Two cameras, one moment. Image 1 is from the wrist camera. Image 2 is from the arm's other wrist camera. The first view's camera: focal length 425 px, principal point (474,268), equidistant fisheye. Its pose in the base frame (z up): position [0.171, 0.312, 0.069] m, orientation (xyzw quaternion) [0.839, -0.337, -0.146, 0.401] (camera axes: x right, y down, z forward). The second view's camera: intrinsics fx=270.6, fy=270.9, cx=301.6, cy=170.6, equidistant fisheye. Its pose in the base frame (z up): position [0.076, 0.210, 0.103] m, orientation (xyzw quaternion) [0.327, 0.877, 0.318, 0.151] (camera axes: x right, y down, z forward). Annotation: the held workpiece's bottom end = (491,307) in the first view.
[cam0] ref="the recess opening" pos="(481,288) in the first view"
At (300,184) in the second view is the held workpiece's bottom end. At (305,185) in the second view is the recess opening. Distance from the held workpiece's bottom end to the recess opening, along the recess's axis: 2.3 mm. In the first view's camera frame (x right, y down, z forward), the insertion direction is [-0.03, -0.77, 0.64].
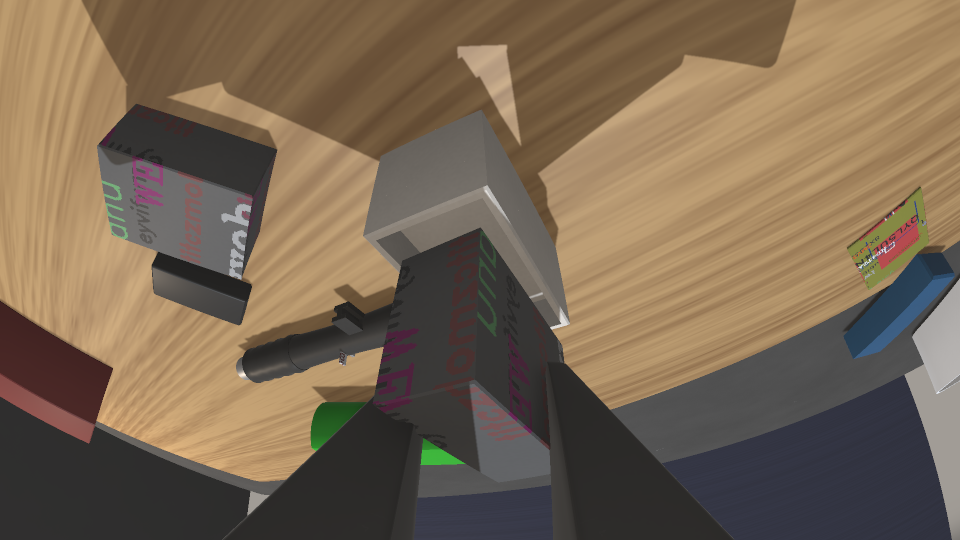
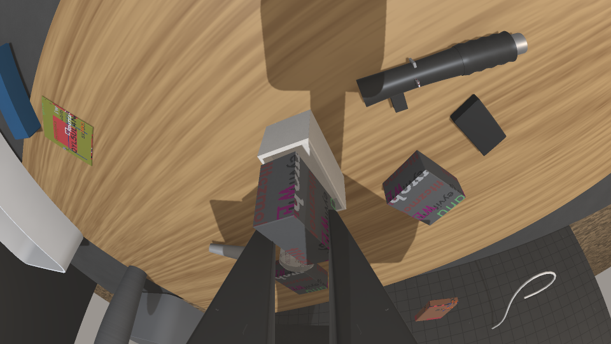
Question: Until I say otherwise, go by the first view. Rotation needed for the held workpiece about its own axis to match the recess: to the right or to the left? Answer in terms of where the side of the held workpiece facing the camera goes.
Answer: Right
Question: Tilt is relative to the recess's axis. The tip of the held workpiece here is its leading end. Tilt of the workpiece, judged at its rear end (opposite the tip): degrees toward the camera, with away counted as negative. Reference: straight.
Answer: 7°
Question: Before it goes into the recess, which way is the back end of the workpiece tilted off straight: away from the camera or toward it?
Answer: The back end is tilted 7° toward the camera.
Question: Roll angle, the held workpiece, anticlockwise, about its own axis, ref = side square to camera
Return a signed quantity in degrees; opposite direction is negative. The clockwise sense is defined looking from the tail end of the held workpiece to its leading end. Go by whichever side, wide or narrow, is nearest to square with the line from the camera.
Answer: 28
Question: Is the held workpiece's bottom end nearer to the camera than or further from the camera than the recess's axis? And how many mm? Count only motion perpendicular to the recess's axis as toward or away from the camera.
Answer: Further, 3 mm
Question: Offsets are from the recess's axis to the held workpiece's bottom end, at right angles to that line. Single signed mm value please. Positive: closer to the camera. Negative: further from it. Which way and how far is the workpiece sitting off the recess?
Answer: -3
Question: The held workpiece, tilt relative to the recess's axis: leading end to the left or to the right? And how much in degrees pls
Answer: Right, 3°
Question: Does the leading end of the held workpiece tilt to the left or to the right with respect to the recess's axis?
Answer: Right
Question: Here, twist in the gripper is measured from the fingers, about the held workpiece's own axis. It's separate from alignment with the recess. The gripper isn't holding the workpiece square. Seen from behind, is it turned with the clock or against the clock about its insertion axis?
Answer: It's turned against the clock.
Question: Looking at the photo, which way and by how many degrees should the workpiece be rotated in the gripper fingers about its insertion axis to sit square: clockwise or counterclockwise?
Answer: clockwise, 29°
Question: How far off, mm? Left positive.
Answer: -2 mm
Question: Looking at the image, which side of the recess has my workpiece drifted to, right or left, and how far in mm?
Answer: Right, 2 mm
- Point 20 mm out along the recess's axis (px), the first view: (485,390)
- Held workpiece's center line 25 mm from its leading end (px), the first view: (489,433)
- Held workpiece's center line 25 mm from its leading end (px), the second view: (300,240)
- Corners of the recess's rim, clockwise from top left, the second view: (262,158), (306,143), (342,208), (304,218)
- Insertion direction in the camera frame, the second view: [0.06, -0.66, 0.75]
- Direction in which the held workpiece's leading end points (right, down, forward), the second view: [0.00, -0.74, 0.67]
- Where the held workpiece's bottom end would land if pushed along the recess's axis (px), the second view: (301,180)
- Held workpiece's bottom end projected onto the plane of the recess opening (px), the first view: (490,296)
